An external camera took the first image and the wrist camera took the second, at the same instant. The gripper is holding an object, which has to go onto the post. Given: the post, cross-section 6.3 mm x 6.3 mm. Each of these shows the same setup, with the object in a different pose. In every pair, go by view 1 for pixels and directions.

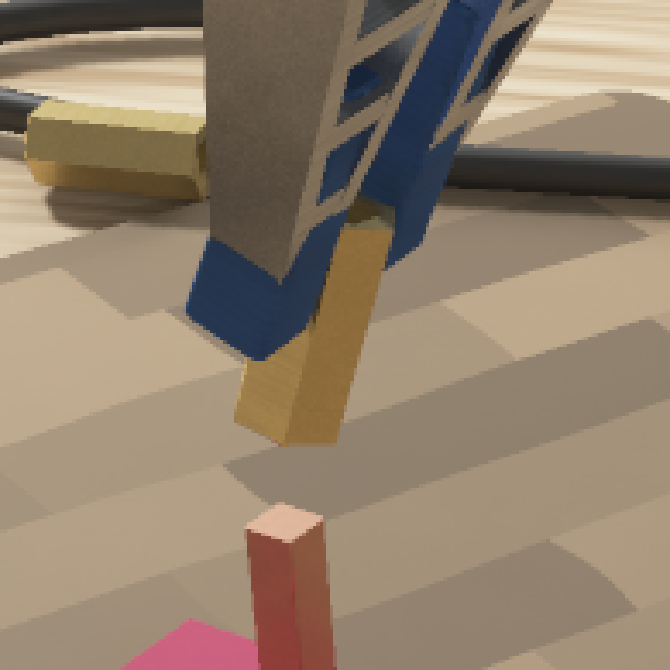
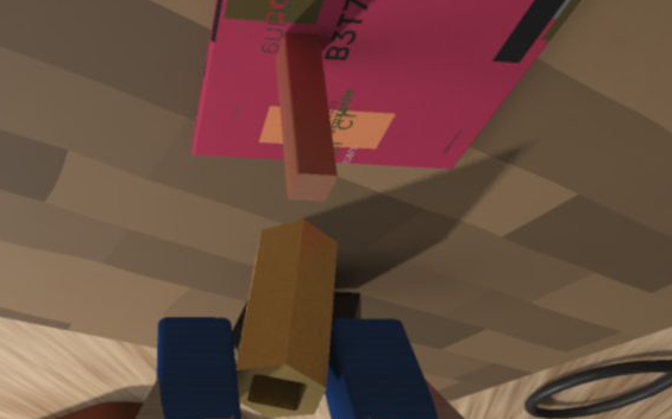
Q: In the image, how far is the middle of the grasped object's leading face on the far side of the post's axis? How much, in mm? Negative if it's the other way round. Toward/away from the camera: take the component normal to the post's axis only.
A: +3.3
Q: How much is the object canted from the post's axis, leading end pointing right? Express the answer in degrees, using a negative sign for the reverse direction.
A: -17
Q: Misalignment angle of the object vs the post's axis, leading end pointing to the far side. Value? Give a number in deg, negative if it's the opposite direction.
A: -2
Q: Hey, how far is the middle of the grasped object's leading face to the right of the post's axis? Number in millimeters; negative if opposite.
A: +1.1
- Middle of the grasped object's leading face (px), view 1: [285, 421]
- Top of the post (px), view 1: [284, 522]
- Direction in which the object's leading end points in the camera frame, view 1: [-0.34, 0.84, 0.43]

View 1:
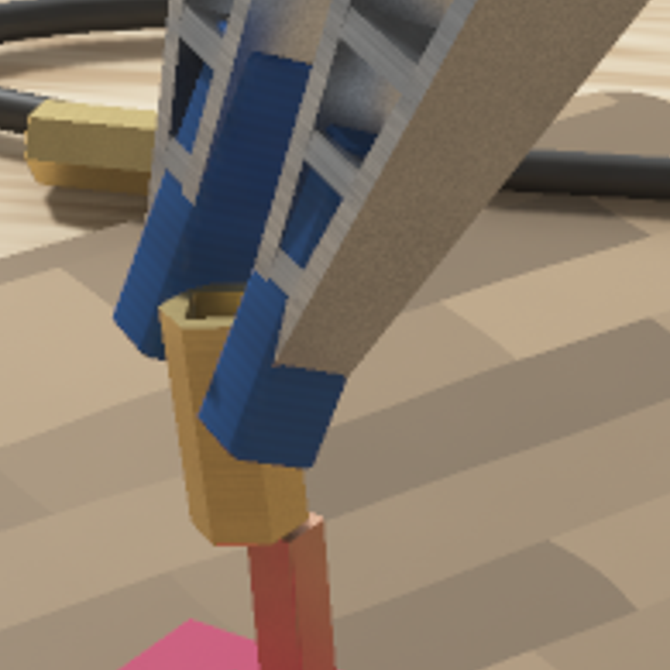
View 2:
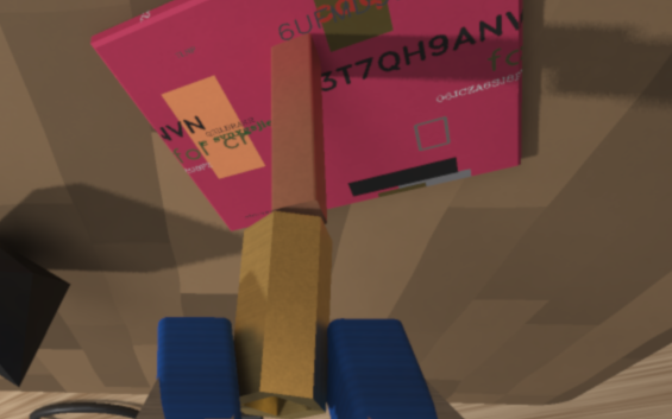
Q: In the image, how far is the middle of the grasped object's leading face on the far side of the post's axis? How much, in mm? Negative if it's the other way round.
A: -0.4
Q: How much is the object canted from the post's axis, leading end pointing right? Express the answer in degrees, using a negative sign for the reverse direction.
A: +2
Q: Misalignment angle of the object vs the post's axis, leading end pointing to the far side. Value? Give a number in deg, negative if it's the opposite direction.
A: -3
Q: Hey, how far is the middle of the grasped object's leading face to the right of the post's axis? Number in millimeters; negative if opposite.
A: -3.7
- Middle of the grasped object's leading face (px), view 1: [250, 522]
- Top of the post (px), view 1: [284, 522]
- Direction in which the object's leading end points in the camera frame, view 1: [-0.01, 0.86, 0.52]

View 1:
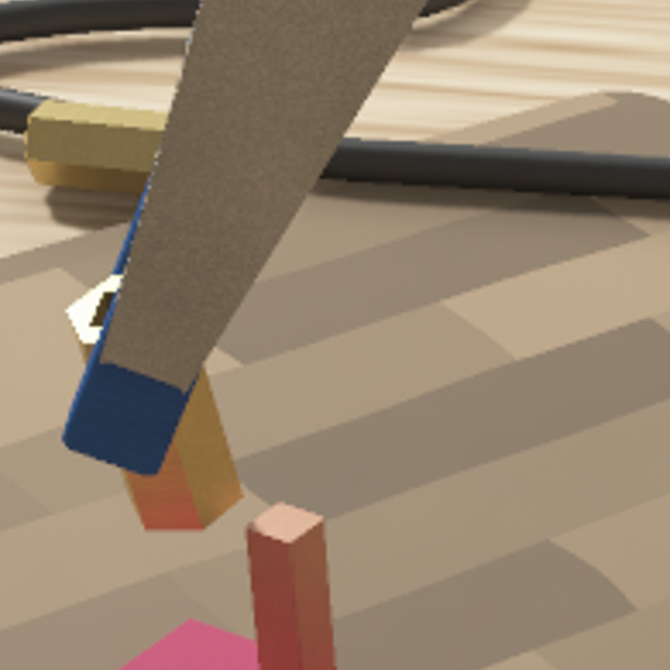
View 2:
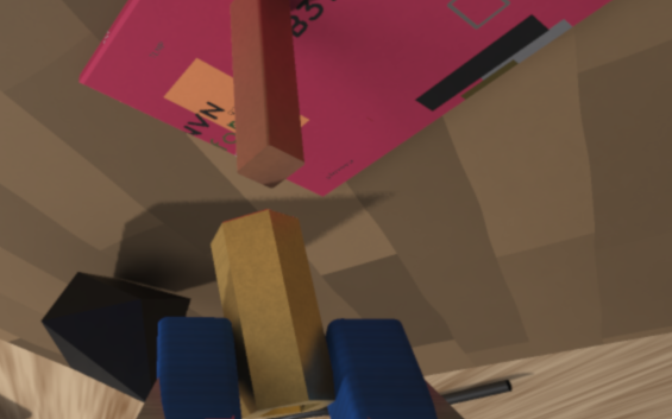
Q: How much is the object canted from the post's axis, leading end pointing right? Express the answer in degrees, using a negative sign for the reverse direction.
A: +9
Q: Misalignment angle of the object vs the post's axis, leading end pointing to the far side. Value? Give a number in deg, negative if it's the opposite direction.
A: +8
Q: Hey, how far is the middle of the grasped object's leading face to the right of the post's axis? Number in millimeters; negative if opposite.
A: -10.2
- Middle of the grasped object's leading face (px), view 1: [187, 499]
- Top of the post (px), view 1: [284, 522]
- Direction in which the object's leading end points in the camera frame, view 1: [0.05, 0.72, 0.69]

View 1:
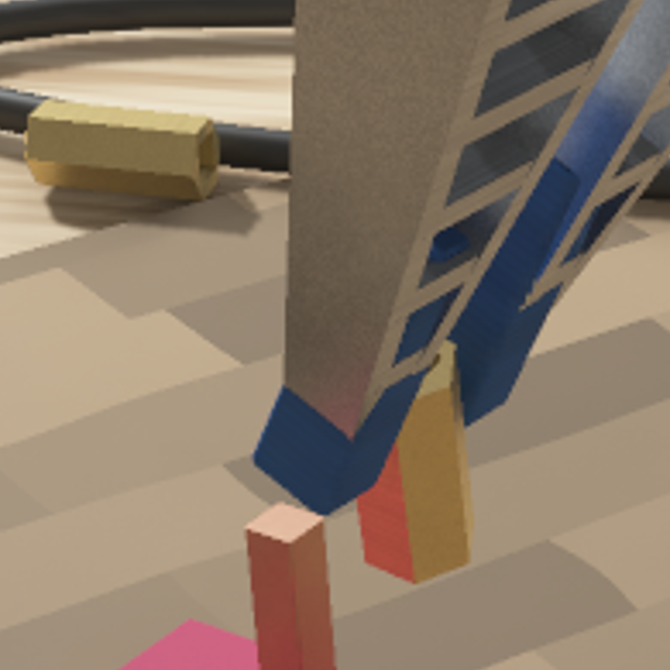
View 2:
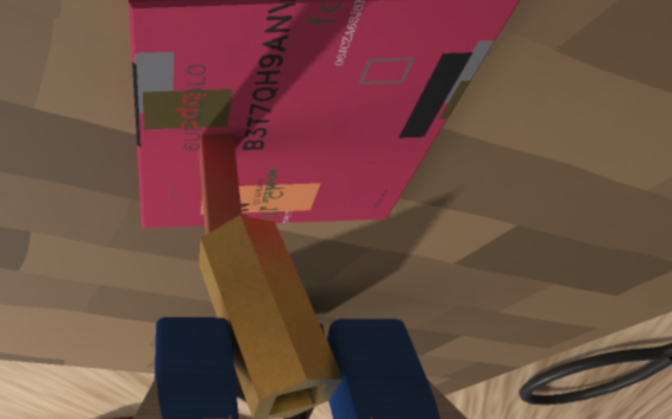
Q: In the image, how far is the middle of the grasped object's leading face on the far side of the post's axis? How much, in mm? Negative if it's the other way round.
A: -10.3
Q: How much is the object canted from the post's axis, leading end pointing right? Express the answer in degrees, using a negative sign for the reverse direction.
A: +3
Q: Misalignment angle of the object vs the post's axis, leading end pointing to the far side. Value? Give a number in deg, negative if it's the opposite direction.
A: +13
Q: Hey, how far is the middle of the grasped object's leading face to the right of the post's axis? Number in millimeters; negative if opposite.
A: +14.4
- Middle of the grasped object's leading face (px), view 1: [420, 544]
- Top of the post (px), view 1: [284, 522]
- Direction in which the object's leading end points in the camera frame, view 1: [-0.06, 0.68, 0.73]

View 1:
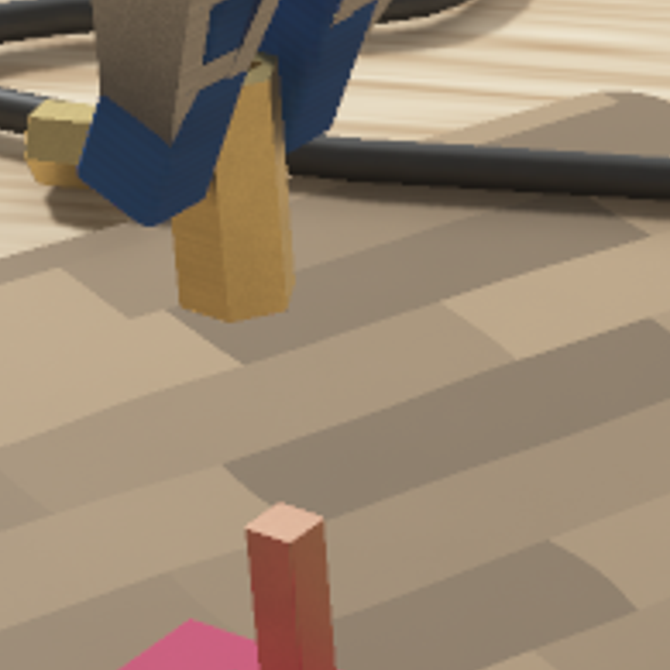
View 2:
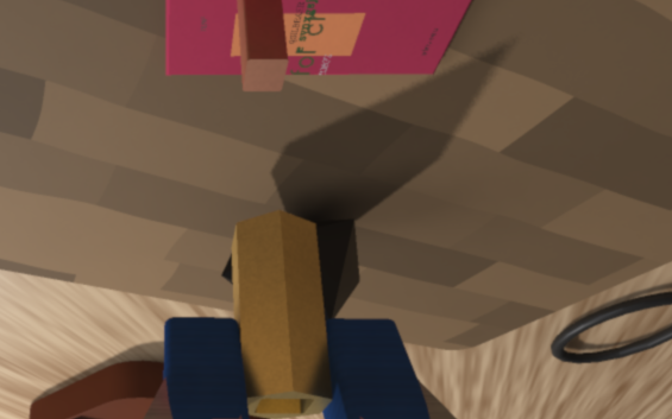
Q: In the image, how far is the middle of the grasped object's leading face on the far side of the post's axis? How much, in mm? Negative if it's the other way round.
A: +2.4
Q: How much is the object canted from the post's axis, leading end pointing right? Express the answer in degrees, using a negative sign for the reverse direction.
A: 0
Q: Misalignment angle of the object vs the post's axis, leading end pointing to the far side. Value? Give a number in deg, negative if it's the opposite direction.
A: -1
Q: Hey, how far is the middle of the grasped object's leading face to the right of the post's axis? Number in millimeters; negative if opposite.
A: -2.7
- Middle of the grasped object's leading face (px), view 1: [238, 297]
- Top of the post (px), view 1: [284, 522]
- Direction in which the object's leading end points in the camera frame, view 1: [-0.06, 0.84, 0.55]
